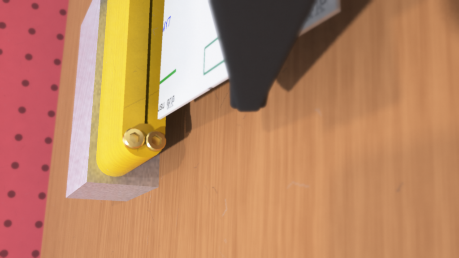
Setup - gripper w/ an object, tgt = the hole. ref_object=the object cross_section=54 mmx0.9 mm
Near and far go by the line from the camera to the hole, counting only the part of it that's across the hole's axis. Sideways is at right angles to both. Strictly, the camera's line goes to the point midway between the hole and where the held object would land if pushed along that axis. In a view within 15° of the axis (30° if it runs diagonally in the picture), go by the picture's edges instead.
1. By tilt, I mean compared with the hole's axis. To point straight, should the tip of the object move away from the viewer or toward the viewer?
toward
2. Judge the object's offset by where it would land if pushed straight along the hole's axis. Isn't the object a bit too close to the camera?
No
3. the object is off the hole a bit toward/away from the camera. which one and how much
away, 1 mm
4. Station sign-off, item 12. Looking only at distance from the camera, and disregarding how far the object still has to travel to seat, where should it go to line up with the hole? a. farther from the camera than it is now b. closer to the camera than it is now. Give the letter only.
b
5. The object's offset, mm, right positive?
2 mm
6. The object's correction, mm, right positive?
-2 mm
